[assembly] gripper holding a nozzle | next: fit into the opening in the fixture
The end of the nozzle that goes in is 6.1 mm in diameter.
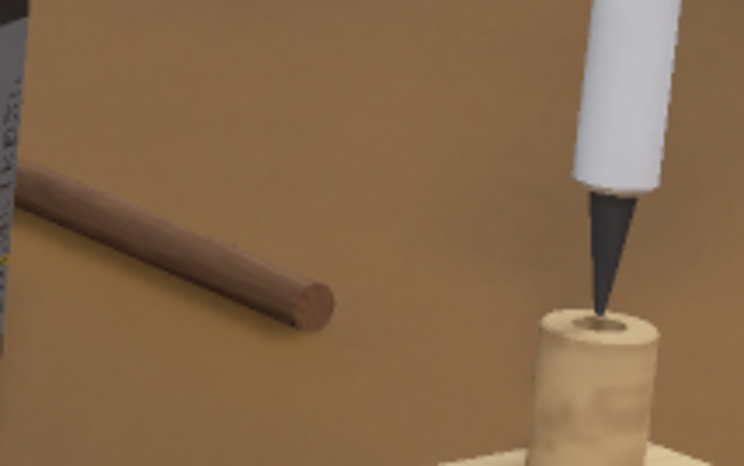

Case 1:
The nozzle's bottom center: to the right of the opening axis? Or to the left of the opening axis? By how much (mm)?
0 mm

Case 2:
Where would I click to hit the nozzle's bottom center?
(599, 314)

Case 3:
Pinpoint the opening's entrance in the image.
(600, 324)

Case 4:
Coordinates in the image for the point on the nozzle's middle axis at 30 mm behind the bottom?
(628, 70)

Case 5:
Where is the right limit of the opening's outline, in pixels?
(628, 327)

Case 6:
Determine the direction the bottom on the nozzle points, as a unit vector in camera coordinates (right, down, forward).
[-0.10, 0.97, 0.22]

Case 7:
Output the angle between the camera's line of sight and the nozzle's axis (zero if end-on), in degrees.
75.8°

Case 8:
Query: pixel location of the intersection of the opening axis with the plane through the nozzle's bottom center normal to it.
(601, 314)

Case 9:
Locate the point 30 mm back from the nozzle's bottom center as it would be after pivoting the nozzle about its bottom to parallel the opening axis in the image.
(625, 70)

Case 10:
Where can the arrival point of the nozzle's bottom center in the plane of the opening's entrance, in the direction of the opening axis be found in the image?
(598, 324)
